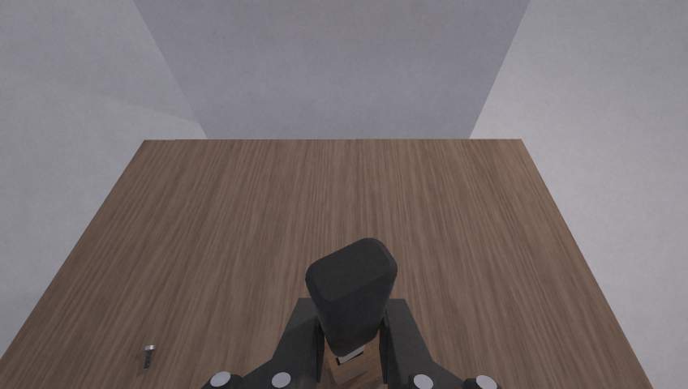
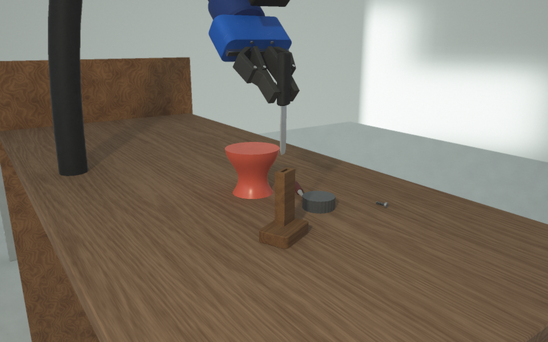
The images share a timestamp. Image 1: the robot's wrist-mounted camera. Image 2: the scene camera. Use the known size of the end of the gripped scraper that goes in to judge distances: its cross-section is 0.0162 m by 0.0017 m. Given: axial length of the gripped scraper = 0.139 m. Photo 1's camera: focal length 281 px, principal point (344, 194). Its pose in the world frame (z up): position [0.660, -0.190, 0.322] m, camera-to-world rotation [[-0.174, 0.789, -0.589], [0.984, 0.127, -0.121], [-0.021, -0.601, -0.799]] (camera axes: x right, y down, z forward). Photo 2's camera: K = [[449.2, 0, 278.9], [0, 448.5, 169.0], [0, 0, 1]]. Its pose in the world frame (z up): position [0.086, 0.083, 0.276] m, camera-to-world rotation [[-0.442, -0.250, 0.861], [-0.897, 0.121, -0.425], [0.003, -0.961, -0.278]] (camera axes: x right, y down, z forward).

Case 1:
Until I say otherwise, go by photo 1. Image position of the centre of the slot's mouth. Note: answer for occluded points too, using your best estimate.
(349, 355)

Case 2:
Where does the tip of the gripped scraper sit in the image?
(351, 357)

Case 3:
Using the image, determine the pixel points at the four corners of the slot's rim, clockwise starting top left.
(335, 358), (360, 345), (363, 353), (338, 366)

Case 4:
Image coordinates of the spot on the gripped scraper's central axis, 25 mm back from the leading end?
(351, 350)

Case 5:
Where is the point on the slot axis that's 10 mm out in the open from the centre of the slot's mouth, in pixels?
(349, 353)

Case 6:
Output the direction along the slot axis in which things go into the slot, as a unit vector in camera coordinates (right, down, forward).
[0.02, 0.60, 0.80]

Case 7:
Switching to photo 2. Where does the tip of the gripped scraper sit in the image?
(282, 154)

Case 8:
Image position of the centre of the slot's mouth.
(285, 170)

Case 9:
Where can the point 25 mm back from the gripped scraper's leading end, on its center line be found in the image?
(283, 136)

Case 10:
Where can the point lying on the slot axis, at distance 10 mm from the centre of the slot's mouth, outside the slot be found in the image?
(285, 163)

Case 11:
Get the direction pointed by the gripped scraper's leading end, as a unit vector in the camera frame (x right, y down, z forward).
[-0.01, 0.96, 0.28]

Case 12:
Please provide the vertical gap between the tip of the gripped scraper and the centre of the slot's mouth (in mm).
23.1

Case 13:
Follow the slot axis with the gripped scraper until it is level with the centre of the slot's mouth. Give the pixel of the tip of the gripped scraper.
(282, 169)

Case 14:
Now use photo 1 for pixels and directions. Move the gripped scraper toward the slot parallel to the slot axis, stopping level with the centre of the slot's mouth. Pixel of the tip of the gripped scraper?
(351, 361)

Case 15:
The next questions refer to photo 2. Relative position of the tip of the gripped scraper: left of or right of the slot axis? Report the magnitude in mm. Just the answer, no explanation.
3.3 mm left

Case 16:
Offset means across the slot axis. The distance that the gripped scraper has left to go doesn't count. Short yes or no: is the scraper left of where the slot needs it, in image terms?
Yes

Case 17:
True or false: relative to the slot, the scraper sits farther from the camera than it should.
True

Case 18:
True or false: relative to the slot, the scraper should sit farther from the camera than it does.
False

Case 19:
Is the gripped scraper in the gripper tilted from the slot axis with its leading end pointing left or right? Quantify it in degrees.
0°

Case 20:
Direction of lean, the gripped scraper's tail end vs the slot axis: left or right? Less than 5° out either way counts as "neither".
neither

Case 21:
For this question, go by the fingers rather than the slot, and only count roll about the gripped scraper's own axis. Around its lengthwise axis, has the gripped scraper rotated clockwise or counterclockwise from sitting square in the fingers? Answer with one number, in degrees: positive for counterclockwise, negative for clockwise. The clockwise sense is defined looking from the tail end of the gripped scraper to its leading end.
28

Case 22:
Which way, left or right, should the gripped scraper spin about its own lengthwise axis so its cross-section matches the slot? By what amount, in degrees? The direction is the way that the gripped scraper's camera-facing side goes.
4° left

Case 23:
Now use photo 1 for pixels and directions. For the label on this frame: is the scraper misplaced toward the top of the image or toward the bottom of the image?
Bottom

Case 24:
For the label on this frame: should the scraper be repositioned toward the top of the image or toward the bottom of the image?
Top
